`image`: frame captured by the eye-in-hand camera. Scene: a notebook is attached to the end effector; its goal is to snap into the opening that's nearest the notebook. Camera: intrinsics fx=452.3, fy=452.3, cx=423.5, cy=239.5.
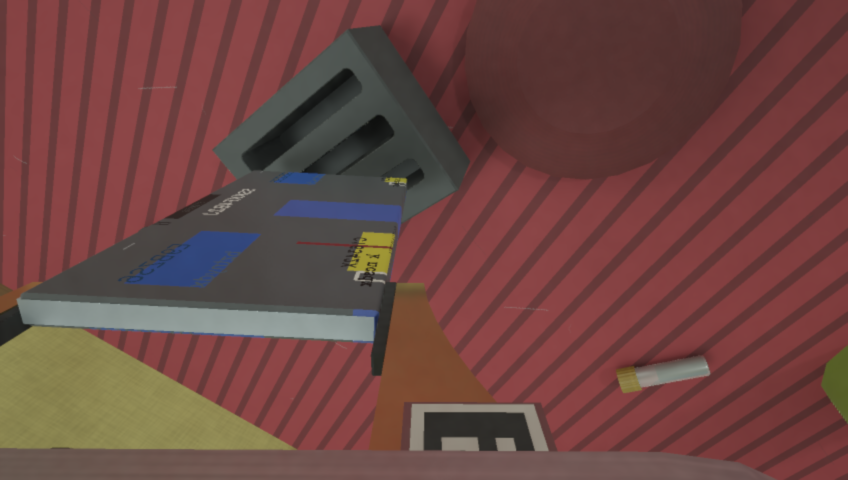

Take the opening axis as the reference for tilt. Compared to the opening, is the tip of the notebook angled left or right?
Left.
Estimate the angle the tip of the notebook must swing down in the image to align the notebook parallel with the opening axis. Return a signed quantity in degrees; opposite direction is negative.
-8
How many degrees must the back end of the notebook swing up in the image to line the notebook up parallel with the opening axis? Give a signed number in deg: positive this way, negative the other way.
-8
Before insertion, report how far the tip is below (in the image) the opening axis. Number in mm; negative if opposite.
3.6
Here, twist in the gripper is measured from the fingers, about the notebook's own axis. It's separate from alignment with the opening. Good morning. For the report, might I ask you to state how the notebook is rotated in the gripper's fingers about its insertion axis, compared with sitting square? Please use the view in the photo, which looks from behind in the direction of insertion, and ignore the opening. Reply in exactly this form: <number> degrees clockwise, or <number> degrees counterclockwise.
3 degrees clockwise
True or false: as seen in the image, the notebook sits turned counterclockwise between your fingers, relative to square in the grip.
False
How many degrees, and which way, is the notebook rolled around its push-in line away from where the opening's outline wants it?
38° clockwise.
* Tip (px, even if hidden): (330, 182)
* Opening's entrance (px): (329, 166)
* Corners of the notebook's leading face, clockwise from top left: (254, 171), (406, 179), (405, 192), (255, 184)
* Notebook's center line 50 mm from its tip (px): (300, 214)
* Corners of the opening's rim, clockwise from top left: (270, 194), (380, 112), (396, 134), (285, 213)
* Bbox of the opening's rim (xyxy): [270, 112, 396, 213]
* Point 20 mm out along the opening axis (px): (310, 181)
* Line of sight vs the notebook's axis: 17 deg
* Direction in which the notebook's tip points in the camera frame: [0.01, -0.34, 0.94]
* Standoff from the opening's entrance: 9.9 mm
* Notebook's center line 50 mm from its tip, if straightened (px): (273, 230)
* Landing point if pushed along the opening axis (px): (338, 174)
